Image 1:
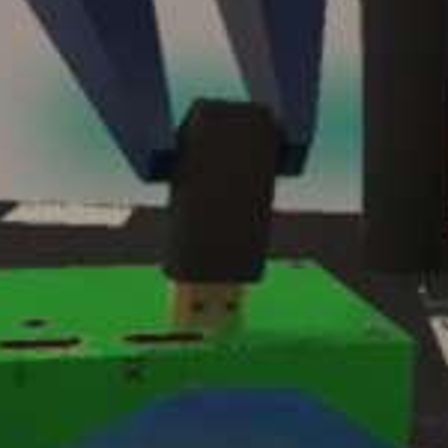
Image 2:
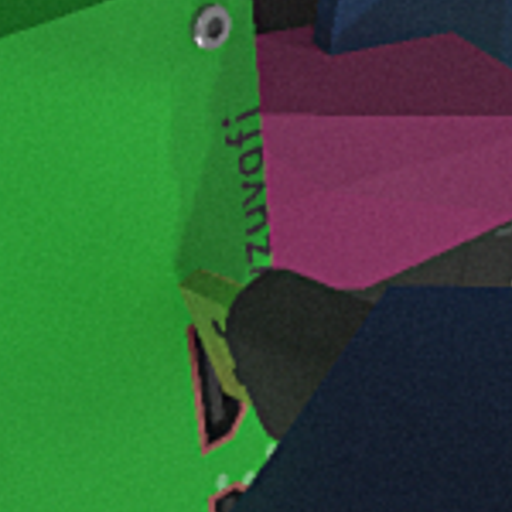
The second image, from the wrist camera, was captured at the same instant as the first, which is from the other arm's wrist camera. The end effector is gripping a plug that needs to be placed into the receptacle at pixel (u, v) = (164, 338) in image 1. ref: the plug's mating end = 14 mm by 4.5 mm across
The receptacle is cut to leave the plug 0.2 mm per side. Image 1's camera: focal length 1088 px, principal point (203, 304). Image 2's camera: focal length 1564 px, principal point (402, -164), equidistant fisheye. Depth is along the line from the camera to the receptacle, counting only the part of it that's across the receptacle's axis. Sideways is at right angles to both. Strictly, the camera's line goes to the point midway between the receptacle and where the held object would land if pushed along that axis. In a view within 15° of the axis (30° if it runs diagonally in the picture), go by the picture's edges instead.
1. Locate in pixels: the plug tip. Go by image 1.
(206, 326)
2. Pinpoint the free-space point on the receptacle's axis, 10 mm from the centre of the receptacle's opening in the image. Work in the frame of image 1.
(165, 283)
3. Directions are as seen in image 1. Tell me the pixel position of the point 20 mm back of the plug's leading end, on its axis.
(219, 215)
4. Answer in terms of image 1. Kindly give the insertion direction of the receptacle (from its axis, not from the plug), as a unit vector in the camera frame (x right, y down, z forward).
[-0.02, 0.96, 0.27]
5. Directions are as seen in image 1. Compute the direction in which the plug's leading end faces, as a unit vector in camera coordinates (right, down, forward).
[-0.11, 0.96, 0.25]
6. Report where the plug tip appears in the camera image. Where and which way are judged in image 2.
(216, 325)
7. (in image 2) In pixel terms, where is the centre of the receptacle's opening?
(218, 379)
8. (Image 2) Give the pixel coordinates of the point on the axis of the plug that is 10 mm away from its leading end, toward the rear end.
(285, 358)
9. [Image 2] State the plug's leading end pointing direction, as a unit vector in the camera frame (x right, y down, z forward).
[-0.71, -0.08, 0.70]
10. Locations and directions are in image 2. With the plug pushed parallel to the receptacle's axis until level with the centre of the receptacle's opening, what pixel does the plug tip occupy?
(206, 319)
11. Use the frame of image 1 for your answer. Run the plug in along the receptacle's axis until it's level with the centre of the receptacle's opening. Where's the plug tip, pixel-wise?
(206, 335)
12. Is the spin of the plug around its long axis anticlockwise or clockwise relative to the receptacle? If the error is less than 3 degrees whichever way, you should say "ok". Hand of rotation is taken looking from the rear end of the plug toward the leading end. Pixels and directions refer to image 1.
anticlockwise
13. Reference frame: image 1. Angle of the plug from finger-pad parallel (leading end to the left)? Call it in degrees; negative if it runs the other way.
7.3
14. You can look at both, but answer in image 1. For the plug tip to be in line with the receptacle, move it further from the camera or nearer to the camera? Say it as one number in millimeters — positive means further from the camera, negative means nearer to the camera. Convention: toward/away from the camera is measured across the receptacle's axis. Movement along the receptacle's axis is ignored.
-2.2
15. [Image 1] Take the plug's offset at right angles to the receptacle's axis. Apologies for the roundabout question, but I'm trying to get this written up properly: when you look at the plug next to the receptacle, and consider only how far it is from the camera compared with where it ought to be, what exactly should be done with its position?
Move it closer to the camera
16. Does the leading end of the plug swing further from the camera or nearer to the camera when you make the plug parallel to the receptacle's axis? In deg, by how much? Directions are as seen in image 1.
1.2 degrees further
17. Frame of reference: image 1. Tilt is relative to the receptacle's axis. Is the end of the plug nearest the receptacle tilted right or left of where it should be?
left
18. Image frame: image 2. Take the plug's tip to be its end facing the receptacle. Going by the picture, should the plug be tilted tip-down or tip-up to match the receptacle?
tip-up
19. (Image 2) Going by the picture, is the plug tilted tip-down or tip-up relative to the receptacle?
tip-down
